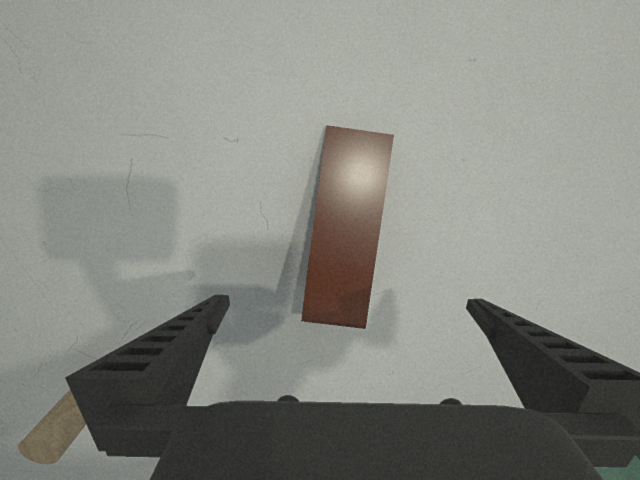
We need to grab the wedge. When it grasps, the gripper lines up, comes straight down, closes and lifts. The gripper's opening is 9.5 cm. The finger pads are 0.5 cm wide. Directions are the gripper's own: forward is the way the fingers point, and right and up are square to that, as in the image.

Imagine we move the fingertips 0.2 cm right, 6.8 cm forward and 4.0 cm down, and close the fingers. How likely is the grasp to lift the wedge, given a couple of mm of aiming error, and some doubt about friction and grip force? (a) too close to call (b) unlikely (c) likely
c

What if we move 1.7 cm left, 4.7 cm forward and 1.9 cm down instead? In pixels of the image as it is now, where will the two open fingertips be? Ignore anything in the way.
(228, 278) and (392, 281)

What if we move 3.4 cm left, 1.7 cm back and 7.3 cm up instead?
(42, 93) and (421, 96)
